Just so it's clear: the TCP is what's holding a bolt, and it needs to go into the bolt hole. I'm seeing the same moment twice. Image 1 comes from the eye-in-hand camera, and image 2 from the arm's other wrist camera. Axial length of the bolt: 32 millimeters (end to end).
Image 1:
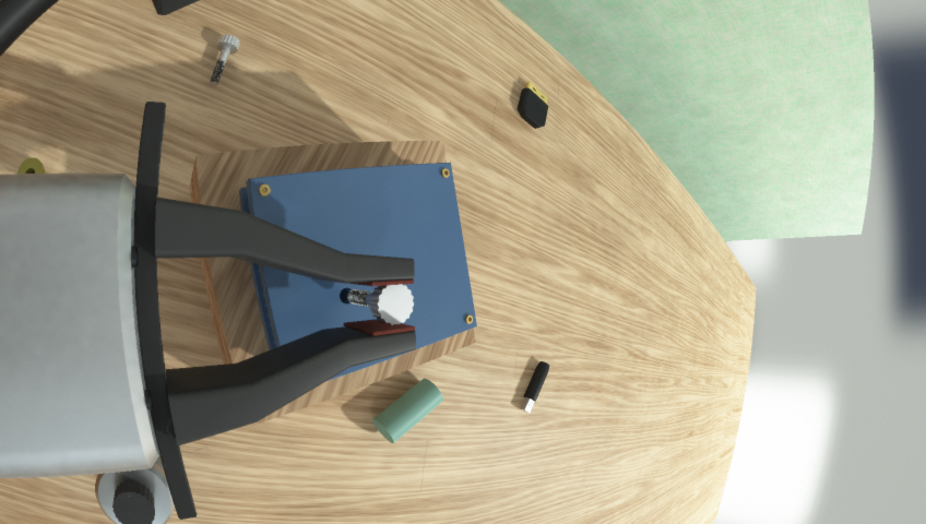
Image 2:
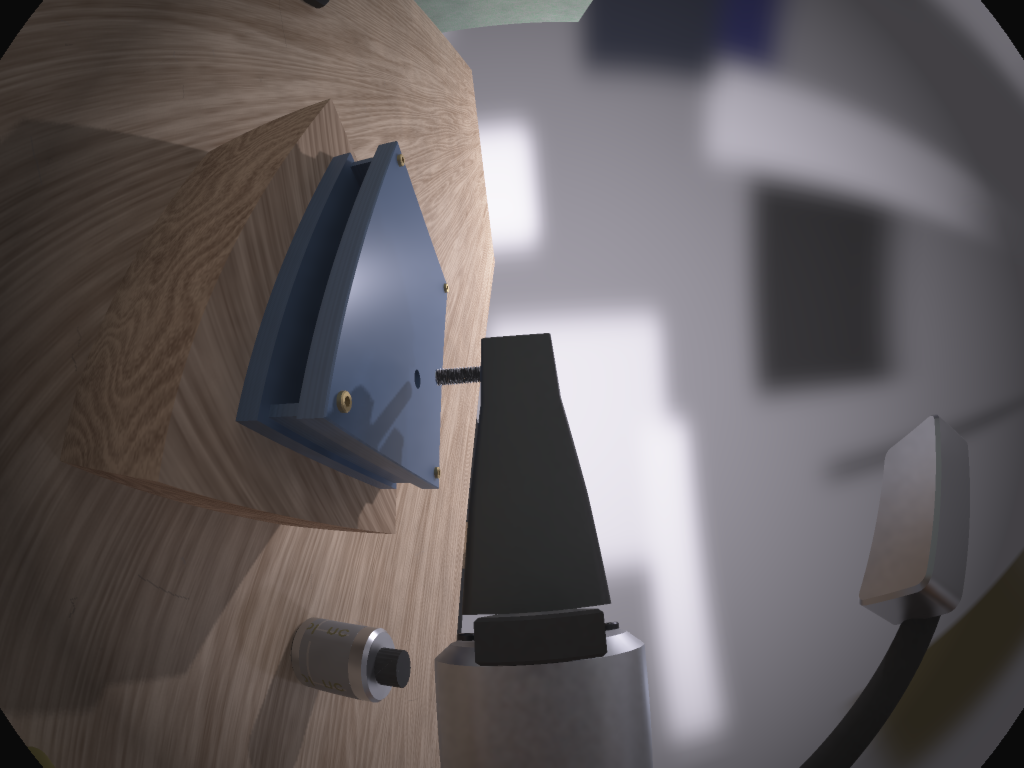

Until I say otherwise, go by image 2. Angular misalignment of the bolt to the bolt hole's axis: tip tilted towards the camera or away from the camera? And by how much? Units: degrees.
3 degrees towards
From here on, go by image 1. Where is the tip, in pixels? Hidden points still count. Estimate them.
(353, 296)
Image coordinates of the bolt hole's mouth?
(346, 295)
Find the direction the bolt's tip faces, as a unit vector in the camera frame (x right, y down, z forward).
[-0.66, 0.00, 0.75]
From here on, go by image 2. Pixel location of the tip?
(436, 377)
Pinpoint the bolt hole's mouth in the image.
(417, 379)
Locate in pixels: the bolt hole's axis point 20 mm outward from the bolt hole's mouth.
(474, 374)
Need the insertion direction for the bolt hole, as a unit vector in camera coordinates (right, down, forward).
[-1.00, 0.07, 0.06]
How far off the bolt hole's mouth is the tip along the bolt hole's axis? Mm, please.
7 mm
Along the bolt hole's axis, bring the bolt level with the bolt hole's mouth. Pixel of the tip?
(417, 379)
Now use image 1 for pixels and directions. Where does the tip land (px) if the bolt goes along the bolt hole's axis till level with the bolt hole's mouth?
(346, 295)
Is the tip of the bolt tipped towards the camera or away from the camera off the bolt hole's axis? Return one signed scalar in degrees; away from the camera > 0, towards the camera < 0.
-2
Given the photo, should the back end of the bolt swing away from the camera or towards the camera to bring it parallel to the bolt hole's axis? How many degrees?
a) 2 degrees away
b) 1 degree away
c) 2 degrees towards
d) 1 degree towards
c
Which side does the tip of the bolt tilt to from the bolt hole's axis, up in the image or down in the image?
up
